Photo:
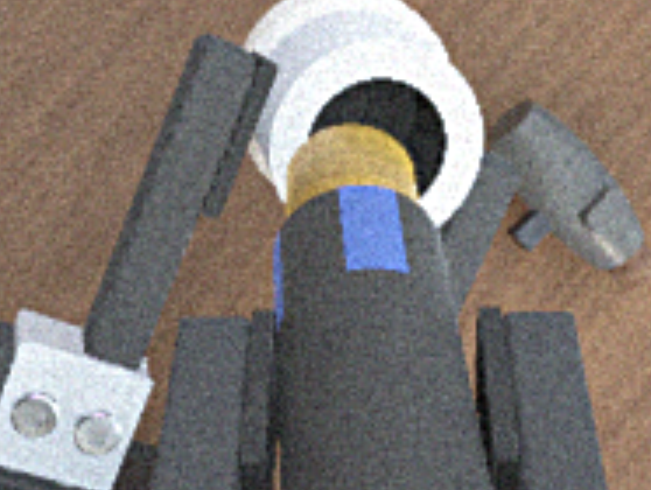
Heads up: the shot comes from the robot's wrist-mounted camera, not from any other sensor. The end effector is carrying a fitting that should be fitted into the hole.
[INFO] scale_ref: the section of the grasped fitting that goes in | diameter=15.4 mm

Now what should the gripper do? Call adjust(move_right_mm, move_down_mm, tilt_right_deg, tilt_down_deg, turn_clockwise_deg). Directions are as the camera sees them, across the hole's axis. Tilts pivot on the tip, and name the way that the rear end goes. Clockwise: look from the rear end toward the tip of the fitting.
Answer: adjust(4.1, -2.6, 7, -13, 0)
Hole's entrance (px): (377, 148)
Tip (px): (348, 178)
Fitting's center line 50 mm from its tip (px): (383, 476)
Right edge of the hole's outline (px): (447, 143)
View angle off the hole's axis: 22°
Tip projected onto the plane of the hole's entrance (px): (344, 171)
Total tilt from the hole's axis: 15°
